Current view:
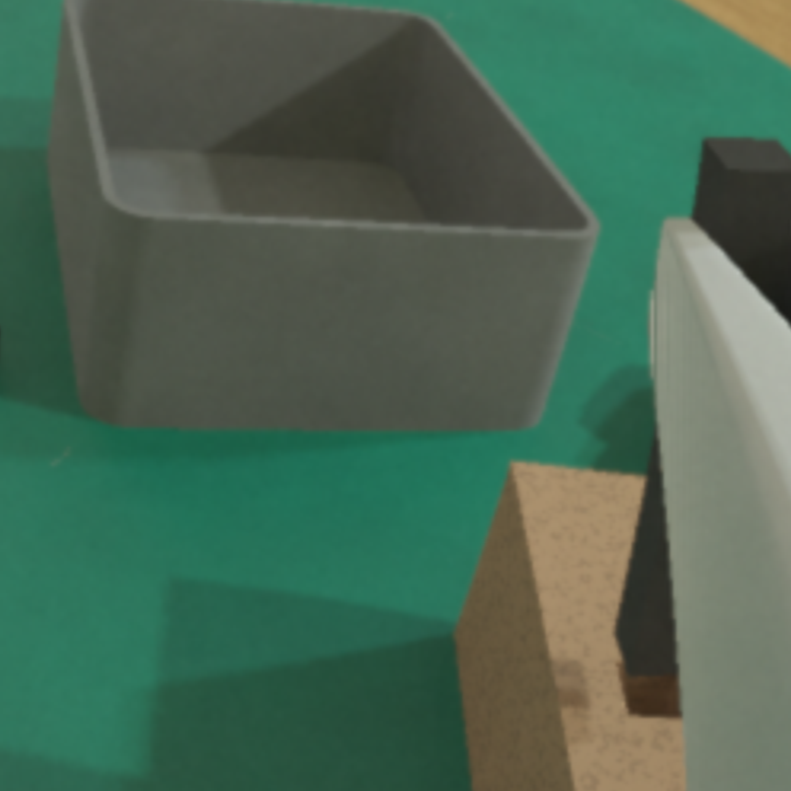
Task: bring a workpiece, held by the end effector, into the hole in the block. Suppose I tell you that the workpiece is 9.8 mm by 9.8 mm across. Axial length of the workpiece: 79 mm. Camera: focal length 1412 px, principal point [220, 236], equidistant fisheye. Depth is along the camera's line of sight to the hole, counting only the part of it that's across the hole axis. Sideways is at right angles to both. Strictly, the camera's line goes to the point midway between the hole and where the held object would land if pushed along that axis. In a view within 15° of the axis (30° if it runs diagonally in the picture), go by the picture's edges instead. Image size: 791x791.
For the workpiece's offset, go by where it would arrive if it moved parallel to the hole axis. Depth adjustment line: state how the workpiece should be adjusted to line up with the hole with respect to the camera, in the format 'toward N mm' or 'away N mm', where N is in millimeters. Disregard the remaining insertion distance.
away 2.6 mm
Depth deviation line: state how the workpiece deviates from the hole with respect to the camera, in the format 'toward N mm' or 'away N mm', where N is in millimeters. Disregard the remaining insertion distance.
toward 2.6 mm
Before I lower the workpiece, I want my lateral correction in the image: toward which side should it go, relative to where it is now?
The right.
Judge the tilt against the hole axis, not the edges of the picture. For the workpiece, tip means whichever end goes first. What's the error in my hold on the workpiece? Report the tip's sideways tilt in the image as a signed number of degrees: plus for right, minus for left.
8°
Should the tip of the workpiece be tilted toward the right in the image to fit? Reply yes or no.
no
